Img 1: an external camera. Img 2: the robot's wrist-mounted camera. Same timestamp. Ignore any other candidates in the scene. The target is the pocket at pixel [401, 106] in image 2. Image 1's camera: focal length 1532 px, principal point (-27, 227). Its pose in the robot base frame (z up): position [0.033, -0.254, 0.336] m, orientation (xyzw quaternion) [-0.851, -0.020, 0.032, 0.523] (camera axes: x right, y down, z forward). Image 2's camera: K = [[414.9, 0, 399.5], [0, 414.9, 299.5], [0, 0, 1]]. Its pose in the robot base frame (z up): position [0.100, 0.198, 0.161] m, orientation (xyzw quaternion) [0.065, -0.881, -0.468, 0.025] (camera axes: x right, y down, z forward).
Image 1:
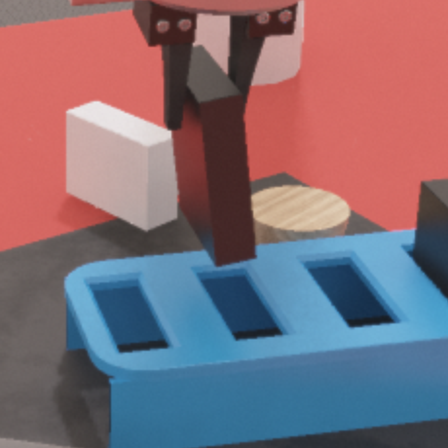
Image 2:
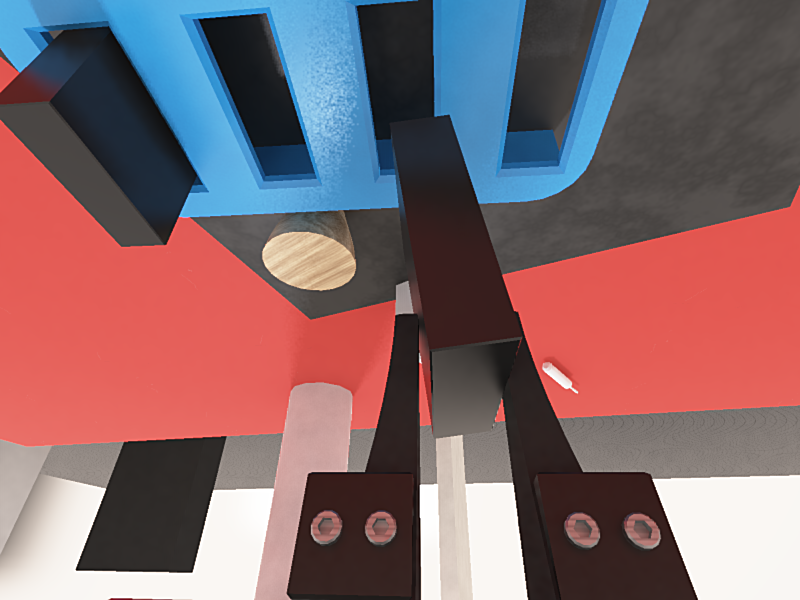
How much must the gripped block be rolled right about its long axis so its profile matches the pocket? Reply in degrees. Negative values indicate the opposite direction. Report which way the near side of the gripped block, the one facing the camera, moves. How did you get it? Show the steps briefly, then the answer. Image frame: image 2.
Across its leading end, its midline runs from (397, 196) to (447, 189)
Matched to the pocket, that would run from (397, 196) to (447, 189)
So it's rolled about 0°
Answer: 0
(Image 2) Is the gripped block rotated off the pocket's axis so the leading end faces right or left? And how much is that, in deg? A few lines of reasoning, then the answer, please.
Leading end at (422, 192)
50 mm back along its center line: (452, 326)
If it were straight, that would be at (425, 330)
The difference has a component of 26.5 px right
At about 4.05 px/mm, that's 26.5 / 4.05 = 6.5 mm
Its tail end leans asin(6.5 / 50) = 7° that way, so its leading end points left
Answer: 7 degrees left
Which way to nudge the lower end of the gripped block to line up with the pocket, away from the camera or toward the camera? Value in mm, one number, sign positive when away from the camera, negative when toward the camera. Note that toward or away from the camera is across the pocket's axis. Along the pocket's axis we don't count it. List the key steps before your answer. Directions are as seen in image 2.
Image 2: leading end at (422, 192), pocket at (401, 106)
Image 1: leading end at (217, 233), pocket at (241, 298)
Let g be the gap along the axis, d the offset away from image 2's camera, and s the offset to the right in image 2
s ≈ 6.6 mm
In image 2 it looks 24.4 mm out along the axis: 0.51 g + 0.86 d - 0.04 s = 24.4
In image 1 it looks 25.3 mm out along the axis: 0.87 g + 0.47 d - 0.13 s = 25.3
Solving: g = 21.4 mm, d = 16.0 mm
Answer: -16.0
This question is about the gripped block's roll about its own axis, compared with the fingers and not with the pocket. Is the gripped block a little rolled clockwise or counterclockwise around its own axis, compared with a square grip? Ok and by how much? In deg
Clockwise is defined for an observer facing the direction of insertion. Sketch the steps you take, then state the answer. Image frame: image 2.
Across its leading end, its midline runs from (397, 196) to (447, 189)
Square in the fingers, that would run from (397, 196) to (447, 189)
So it's rolled about 0°
Answer: 0 degrees
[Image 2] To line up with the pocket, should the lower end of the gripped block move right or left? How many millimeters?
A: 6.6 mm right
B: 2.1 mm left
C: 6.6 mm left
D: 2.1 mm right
C
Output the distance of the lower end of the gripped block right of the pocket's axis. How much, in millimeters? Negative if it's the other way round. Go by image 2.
6.6
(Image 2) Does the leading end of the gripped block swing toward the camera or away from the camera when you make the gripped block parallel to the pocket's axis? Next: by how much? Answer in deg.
1 degree toward
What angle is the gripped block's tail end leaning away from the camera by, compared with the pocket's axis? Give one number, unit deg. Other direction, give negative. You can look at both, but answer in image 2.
-1
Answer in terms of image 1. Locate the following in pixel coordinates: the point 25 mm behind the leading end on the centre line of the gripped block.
(211, 176)
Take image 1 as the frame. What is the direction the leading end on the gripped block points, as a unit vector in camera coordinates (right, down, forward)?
[0.16, 0.87, 0.47]
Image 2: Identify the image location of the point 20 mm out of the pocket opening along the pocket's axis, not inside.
(400, 146)
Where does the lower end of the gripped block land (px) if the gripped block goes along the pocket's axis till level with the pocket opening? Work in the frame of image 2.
(421, 150)
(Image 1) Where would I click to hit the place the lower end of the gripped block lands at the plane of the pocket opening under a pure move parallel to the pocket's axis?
(214, 280)
